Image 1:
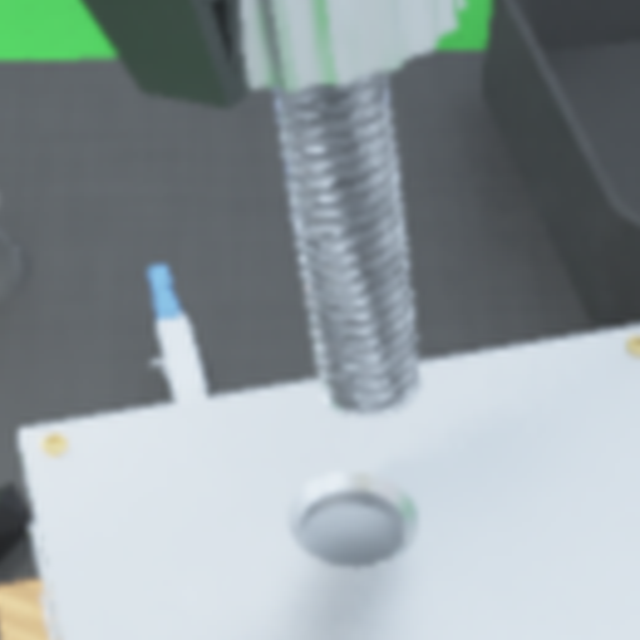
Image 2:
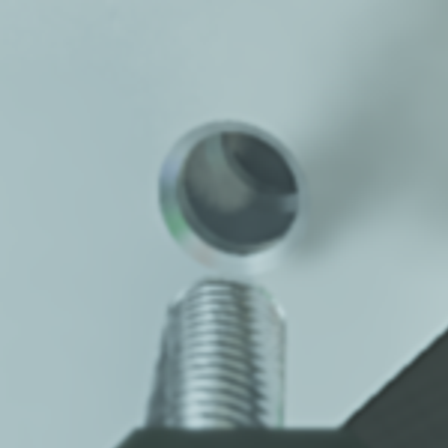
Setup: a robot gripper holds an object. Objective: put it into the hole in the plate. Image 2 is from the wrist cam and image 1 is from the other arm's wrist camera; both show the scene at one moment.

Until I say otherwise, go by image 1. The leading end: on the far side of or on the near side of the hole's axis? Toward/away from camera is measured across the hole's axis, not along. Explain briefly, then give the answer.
Image 1: leading end at (371, 390), hole at (353, 519)
Image 2: leading end at (225, 328), hole at (233, 200)
Let g be the gap along the axis, d the offset away from image 1's camera, and s the offset to the right in image 1
s ≈ 1.6 mm
In image 1 it looks 20.4 mm out along the axis: 0.68 g + 0.73 d = 20.4
In image 2 it looks 8.4 mm across the axis (right is positive): 0.92 d - 0.39 s = 8.4
Solving: g = 19.5 mm, d = 9.8 mm
So: far side
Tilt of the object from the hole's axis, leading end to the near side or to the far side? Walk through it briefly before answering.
If it were straight, the object would be seen about 47° from end-on
It's seen about 54° from end-on
Its rear end leans 54 - 47 = 7° to the far side, so its leading end points to the near side
So: near side
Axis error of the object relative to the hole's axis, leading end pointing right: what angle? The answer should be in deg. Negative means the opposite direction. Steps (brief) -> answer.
Leading end at (371, 390)
50 mm back along its center line: (332, 103)
If it were straight, that would be at (389, 124)
The difference has a component of 58.8 px left
At about 7.23 px/mm, that's 58.8 / 7.23 = 8.1 mm
Its rear end leans asin(8.1 / 50) = 9° that way, so its leading end points right
So: 9
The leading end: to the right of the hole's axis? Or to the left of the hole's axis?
right
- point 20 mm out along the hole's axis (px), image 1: (358, 431)
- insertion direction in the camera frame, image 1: [0.02, 0.65, 0.76]
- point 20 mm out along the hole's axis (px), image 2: (192, 259)
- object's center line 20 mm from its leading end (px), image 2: (215, 410)
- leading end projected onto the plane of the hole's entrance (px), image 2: (261, 266)
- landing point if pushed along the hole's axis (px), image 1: (365, 476)
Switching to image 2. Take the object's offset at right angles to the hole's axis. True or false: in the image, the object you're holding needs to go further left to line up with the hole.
True
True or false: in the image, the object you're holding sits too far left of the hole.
False
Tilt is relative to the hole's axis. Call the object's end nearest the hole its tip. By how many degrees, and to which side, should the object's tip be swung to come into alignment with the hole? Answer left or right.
12 degrees, right
